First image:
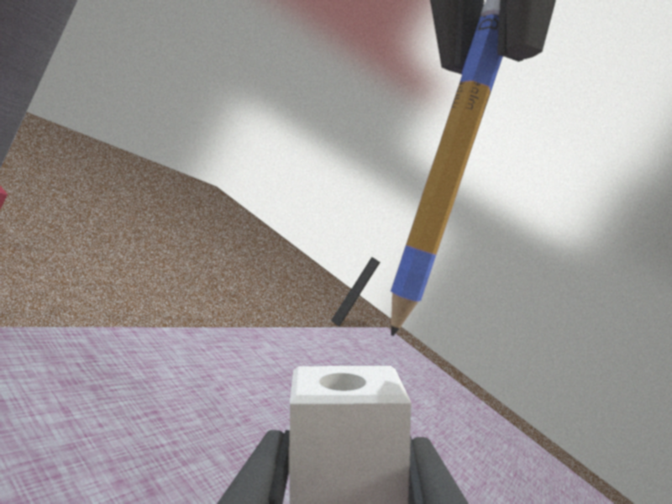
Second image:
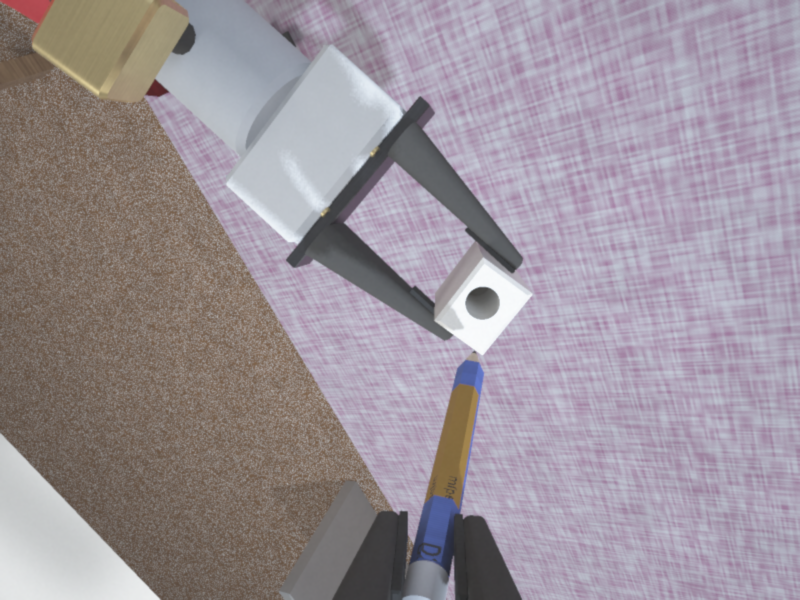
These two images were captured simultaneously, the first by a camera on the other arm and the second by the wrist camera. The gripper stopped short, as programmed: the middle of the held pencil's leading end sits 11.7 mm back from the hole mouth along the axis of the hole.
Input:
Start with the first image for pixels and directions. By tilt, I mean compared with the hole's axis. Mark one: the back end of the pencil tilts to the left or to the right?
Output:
right
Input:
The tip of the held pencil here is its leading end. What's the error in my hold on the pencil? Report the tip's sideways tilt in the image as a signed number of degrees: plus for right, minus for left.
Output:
-17°
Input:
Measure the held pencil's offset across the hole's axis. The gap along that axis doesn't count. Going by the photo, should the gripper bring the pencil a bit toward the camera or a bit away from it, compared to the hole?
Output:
A bit toward the camera, 9.0 mm.
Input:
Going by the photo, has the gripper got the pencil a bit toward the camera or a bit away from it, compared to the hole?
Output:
A bit away from the camera, 9.0 mm.
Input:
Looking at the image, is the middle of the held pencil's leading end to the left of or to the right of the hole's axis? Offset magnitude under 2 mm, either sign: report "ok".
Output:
Right
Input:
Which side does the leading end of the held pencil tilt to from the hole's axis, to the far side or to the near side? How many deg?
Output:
3 degrees to the near side
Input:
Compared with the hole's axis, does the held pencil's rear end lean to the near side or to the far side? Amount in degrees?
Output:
3 degrees to the far side
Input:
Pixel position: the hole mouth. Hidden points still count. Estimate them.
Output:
[342, 381]
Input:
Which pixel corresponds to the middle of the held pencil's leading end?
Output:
[392, 335]
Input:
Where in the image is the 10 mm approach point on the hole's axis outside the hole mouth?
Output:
[343, 348]
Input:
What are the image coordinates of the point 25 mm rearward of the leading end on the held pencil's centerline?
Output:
[418, 258]
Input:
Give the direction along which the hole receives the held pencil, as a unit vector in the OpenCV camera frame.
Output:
[-0.01, 0.99, 0.10]
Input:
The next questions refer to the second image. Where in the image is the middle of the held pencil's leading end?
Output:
[474, 351]
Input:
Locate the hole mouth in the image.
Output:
[482, 303]
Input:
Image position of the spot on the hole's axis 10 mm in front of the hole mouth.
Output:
[484, 309]
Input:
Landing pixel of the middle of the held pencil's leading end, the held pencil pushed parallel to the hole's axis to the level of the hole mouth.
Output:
[472, 342]
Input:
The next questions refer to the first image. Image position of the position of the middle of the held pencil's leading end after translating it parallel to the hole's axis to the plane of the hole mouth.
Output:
[391, 372]
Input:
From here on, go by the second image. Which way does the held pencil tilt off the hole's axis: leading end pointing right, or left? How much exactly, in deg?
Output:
13 degrees right
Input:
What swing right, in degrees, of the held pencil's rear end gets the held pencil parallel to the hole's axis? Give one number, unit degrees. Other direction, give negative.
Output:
+13
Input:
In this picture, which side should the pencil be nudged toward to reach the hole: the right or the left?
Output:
It should be nudged toward the right.
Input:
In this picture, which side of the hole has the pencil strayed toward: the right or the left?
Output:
It has strayed toward the left.
